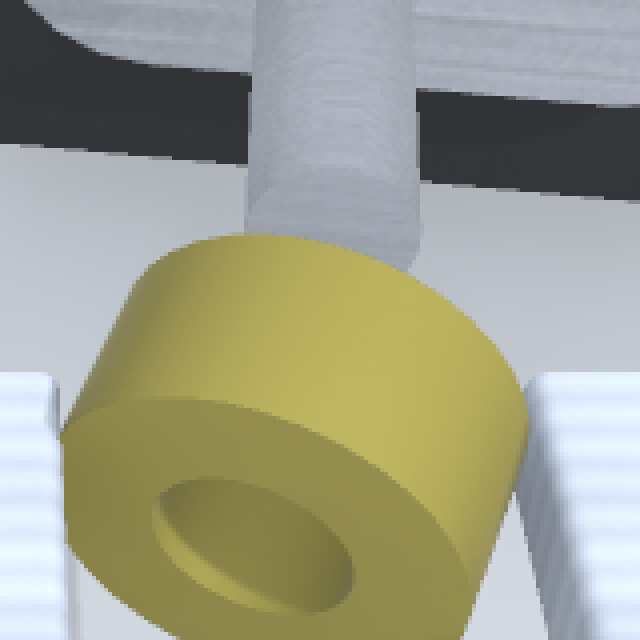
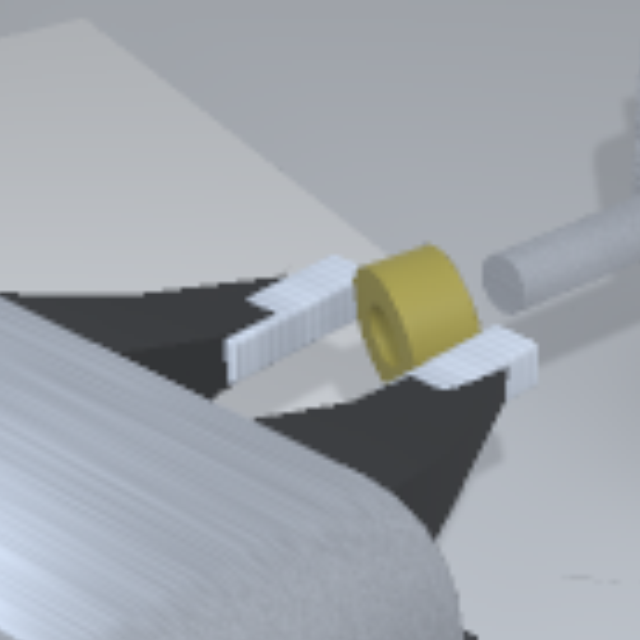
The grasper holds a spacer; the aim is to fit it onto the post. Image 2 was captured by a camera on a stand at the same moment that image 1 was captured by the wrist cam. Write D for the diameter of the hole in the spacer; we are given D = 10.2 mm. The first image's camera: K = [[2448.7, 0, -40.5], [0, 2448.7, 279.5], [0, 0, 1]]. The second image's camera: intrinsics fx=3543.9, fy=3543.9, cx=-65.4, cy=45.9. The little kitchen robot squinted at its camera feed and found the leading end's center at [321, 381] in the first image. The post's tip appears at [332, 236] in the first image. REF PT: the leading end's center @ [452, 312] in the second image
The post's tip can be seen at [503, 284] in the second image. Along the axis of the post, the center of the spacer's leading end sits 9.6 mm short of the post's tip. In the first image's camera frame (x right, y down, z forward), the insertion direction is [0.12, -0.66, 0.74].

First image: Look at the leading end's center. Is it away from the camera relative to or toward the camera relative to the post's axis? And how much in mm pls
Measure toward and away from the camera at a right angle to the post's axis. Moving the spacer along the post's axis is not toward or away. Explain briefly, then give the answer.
The first image: leading end at [321, 381], post at [332, 236]
The second image: leading end at [452, 312], post at [503, 284]
Let g be the gap along the axis, d the offset away from the first image's camera, and s the offset to the right in the first image
s ≈ -0.5 mm
In the first image it looks 7.3 mm out along the axis: 0.64 g + 0.77 d = 7.3
In the second image it looks 1.0 mm across the axis (down is positive): 0.85 d + 0.52 s = 1.0
Solving: g = 9.6 mm, d = 1.5 mm
So: away, 1.5 mm
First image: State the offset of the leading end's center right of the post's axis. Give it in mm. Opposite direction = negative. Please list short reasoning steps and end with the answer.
Leading end at [321, 381], post at [332, 236]
Gap along the axis ≈ 9.6 mm
Pushed straight on, it lands at [322, 257]
Its miss has a component of 9.1 px left
Scale that way ≈ 18.94 px/mm
Offset = 9.1 / 18.94 = 0.5 mm
So: -0.5
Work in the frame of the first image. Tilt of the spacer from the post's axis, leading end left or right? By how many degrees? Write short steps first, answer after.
Leading end at [321, 381]
10 mm back along its center line: [258, 533]
If it were straight, that would be at [320, 525]
The difference has a component of 62.3 px left
At about 21.04 px/mm, that's 62.3 / 21.04 = 3.0 mm
Its tail end leans asin(3.0 / 10) = 17° that way, so its leading end points right
So: right, 17 degrees
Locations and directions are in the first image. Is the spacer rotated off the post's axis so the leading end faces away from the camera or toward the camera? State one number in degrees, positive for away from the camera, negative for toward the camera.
-7
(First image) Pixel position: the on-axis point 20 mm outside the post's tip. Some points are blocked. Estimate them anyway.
[330, 509]
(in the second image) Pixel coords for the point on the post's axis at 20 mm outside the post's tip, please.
[400, 326]
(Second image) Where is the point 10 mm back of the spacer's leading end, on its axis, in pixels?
[390, 334]
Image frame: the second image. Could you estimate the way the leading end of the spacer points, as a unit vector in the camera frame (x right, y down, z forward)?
[0.93, -0.30, 0.20]
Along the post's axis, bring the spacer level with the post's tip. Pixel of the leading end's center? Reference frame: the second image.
[501, 292]
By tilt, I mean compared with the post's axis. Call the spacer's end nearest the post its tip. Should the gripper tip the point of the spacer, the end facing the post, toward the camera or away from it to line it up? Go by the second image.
Away from it
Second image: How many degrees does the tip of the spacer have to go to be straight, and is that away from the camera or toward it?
18°, away from the camera
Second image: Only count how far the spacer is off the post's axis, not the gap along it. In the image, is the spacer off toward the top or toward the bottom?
Bottom
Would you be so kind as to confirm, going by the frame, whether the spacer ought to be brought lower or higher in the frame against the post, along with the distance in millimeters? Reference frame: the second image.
Higher, 1.0 mm
